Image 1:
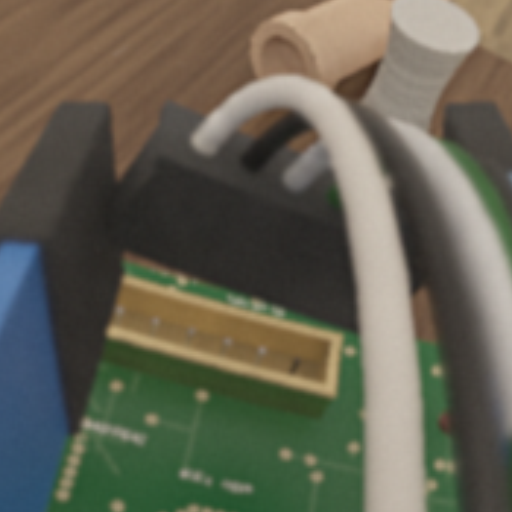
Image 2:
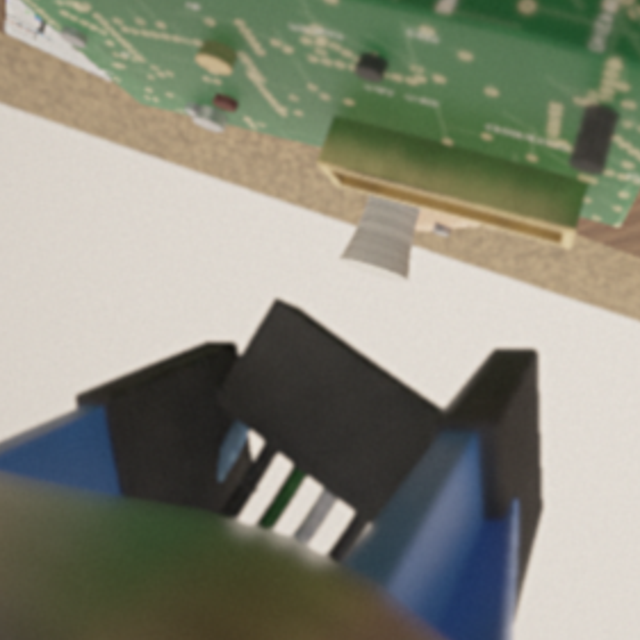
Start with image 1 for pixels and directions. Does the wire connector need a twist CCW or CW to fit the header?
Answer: It needs an 8° twist CW.
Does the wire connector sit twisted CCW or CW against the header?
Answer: It sits twisted 8° CCW.
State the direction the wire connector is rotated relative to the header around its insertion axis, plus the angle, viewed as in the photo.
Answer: counterclockwise, 8°
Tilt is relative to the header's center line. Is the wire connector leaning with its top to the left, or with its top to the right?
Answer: Top to the right
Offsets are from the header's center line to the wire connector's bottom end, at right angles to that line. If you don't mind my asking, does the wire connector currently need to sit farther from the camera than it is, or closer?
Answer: farther
